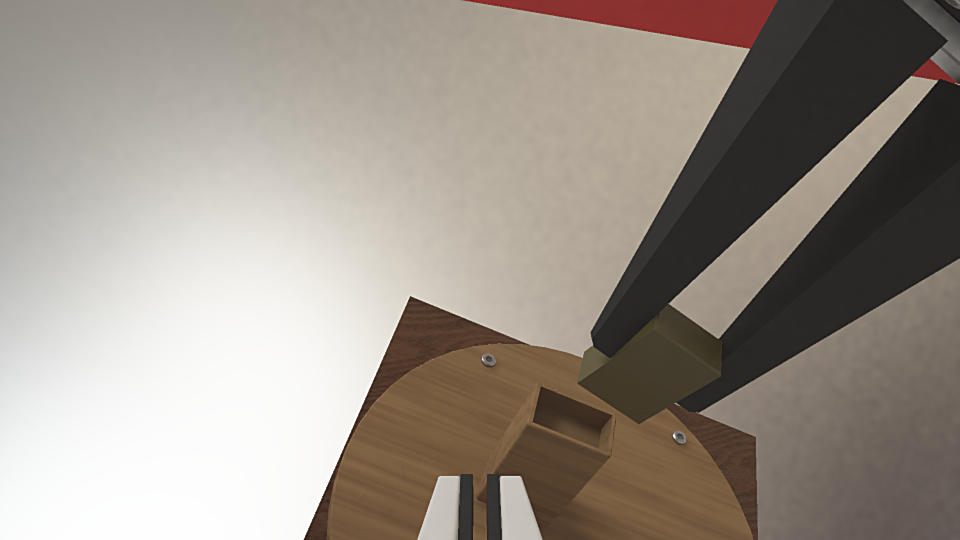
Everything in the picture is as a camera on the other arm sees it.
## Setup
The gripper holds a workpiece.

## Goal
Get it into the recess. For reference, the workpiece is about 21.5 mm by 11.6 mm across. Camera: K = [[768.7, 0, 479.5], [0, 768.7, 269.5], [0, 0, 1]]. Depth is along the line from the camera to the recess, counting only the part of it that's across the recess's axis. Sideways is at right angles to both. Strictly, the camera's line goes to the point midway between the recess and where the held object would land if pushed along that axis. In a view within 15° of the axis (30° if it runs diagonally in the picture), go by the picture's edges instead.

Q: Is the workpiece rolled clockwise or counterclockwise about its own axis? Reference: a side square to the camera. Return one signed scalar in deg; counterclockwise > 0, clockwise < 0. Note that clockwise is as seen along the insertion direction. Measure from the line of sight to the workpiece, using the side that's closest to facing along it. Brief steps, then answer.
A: Across its leading end, its midline runs from (580,369) to (638,407)
Square to the camera, that would run from (588,357) to (631,420)
So it's rolled about 33° counterclockwise
So: 33
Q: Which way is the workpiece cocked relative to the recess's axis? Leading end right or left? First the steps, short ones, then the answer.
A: Leading end at (609,388)
30 mm back along its center line: (686,337)
If it were straight, that would be at (660,323)
The difference has a component of 29.7 px right
At about 4.16 px/mm, that's 29.7 / 4.16 = 7.1 mm
Its tail end leans asin(7.1 / 30) = 14° that way, so its leading end points left
So: left
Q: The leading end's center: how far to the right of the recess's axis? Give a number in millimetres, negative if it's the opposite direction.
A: 2.9
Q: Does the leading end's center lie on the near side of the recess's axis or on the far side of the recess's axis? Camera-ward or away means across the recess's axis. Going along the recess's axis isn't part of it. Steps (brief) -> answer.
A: Leading end at (609,388), recess at (573,418)
Gap along the axis ≈ 14.9 mm
Pushed straight in, it lands at (588,416)
Its miss has a component of 11.1 px to the far side
Scale that way ≈ 2.68 px/mm
Offset = 11.1 / 2.68 = 4.1 mm
So: far side
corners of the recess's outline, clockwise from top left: (540,386), (612,415), (607,452), (532,422)
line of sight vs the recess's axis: 40 degrees
